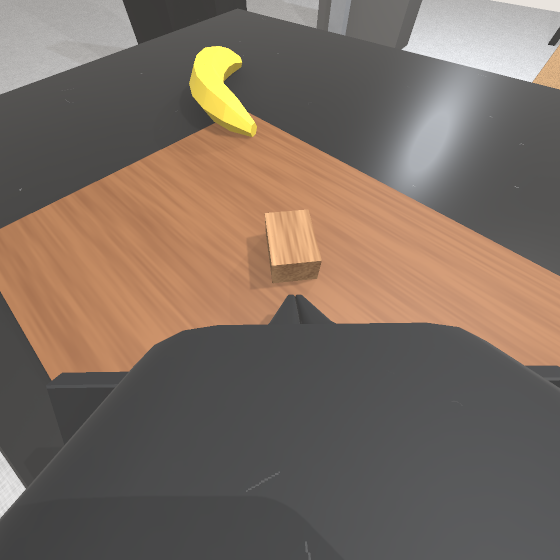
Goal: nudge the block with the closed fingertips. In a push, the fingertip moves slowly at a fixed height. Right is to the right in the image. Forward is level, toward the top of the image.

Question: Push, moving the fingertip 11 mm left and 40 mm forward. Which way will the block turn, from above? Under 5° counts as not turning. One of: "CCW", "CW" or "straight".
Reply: CW

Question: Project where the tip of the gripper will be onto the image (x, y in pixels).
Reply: (275, 249)

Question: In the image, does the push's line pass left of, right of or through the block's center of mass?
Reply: Left of it

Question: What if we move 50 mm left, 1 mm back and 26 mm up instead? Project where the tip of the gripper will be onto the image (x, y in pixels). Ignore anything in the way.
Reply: (186, 287)

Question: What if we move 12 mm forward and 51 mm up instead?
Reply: (301, 225)
